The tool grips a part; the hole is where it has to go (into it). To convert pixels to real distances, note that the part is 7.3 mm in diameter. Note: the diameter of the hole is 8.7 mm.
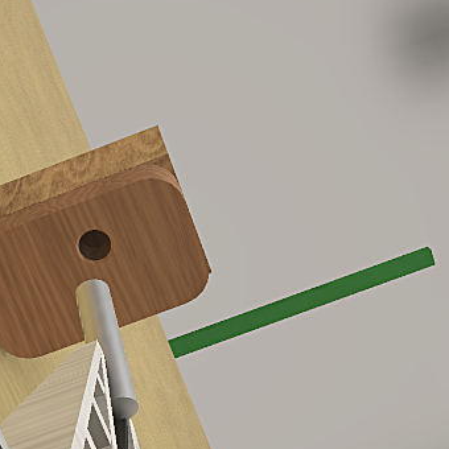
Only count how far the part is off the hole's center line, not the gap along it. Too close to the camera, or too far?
Too close.
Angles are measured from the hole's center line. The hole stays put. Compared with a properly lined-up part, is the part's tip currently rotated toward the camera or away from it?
The tip is rotated 20° toward the camera.
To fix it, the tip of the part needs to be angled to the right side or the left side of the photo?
It needs to be angled to the right side.
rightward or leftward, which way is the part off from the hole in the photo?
leftward
